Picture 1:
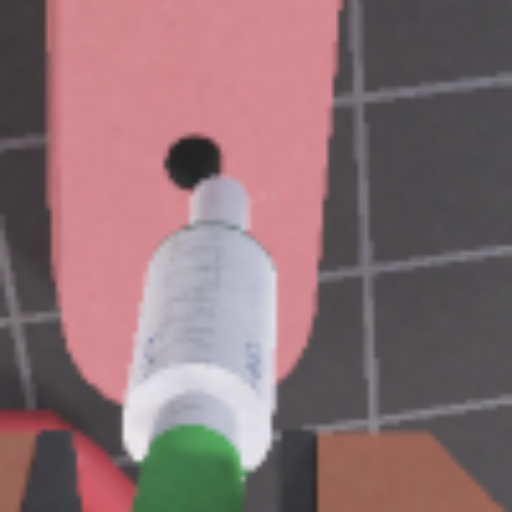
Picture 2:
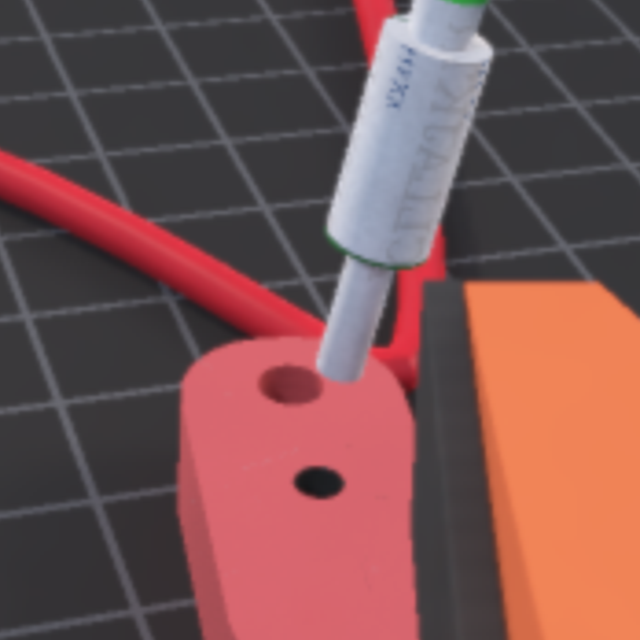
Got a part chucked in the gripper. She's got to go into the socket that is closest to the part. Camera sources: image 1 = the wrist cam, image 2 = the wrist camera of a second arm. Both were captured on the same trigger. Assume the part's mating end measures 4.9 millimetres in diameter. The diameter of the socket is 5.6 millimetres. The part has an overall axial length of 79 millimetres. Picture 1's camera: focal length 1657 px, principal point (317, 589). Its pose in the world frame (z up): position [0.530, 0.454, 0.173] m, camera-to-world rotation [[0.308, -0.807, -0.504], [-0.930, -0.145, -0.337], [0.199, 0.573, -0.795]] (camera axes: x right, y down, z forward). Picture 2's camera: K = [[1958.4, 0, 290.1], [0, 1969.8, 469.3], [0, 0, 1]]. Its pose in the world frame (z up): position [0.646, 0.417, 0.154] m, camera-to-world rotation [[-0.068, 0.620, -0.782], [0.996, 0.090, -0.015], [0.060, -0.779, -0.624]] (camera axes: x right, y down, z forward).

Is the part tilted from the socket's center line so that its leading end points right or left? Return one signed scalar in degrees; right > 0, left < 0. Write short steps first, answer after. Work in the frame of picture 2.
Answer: Leading end at (338, 370)
30 mm back along its center line: (418, 104)
If it were straight, that would be at (362, 109)
The difference has a component of 55.7 px right
At about 10.62 px/mm, that's 55.7 / 10.62 = 5.2 mm
Its tail end leans asin(5.2 / 30) = 10° that way, so its leading end points left
Answer: -10

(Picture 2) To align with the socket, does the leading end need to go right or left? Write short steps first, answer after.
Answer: Leading end at (338, 370), socket at (319, 482)
Gap along the axis ≈ 17.3 mm
Pushed straight in, it lands at (326, 500)
Its miss has a component of 8.9 px right
Scale that way ≈ 9.16 px/mm
Offset = 8.9 / 9.16 = 1.0 mm
Answer: Left

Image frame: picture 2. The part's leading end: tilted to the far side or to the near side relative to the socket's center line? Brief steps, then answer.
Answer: If it were straight, the part would be seen about 54° from end-on
It's seen about 61° from end-on
Its tail end leans 61 - 54 = 7° to the far side, so its leading end points to the near side
Answer: Near side

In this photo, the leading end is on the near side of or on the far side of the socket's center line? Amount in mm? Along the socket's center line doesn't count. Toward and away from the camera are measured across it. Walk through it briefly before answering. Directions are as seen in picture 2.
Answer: Picture 2: leading end at (338, 370), socket at (319, 482)
Picture 1: leading end at (220, 201), socket at (194, 163)
Let g be the gap along the axis, d the offset away from picture 2's camera, and s the offset to the right in picture 2
s ≈ 1.0 mm
In picture 2 it looks 11.6 mm out along the axis: 0.78 g + 0.63 d = 11.6
In picture 1 it looks 1.0 mm across the axis (right is positive): -0.59 d - 0.81 s = 1.0
Solving: g = 17.3 mm, d = -3.1 mm
Answer: Near side, 3.1 mm
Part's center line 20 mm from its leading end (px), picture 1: (209, 312)
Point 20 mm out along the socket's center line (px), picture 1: (226, 247)
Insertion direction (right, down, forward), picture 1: [-0.20, -0.57, 0.80]
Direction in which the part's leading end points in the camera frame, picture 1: [0.00, -0.62, 0.79]
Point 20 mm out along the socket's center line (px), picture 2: (332, 331)
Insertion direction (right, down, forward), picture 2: [-0.06, 0.78, 0.62]
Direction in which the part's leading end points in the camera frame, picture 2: [-0.24, 0.81, 0.53]
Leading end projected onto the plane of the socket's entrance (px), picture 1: (193, 131)
